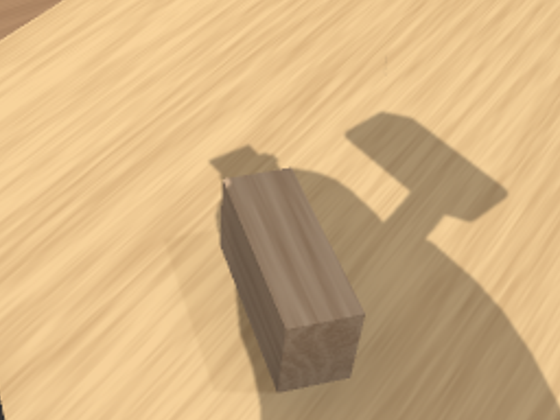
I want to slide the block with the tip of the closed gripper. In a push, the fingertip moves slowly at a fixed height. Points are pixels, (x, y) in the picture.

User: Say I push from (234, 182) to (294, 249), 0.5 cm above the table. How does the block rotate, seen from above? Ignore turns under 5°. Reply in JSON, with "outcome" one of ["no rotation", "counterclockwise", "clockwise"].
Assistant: {"outcome": "clockwise"}
